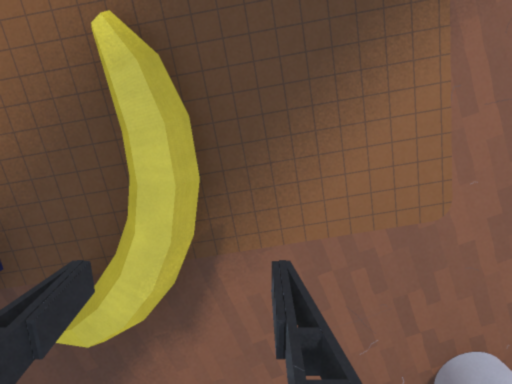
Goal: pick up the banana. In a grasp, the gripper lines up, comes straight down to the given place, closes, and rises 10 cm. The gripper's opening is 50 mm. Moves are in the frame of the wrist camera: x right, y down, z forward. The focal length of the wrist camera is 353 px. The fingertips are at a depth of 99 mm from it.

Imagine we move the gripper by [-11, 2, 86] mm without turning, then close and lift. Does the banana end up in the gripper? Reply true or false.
false

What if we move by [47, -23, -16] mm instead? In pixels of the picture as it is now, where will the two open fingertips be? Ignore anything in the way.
[259, 193] and [470, 193]

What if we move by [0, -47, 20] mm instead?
[120, 123] and [268, 122]

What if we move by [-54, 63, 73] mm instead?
[52, 369] and [154, 369]

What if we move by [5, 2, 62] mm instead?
[166, 248] and [275, 248]

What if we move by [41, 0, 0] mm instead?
[240, 276] and [417, 276]

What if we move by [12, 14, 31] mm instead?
[163, 293] and [298, 293]

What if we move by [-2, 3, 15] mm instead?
[108, 273] and [262, 273]
